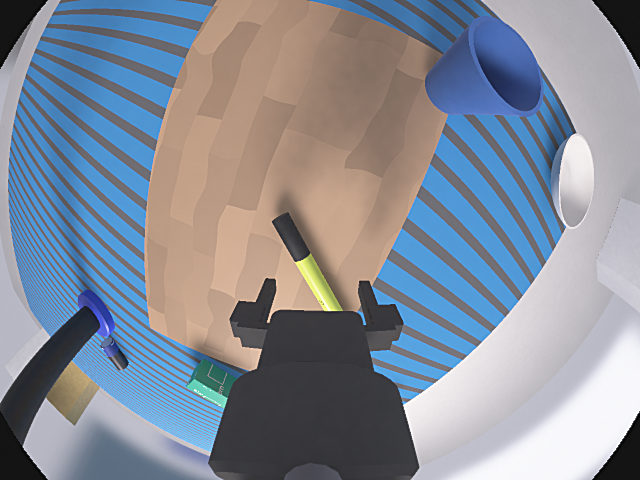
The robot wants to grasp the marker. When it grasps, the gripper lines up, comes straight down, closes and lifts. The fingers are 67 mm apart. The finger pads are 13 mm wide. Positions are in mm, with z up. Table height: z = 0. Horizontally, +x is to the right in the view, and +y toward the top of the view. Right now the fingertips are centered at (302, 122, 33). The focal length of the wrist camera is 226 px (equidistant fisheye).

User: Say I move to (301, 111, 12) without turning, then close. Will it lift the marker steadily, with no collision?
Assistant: No.
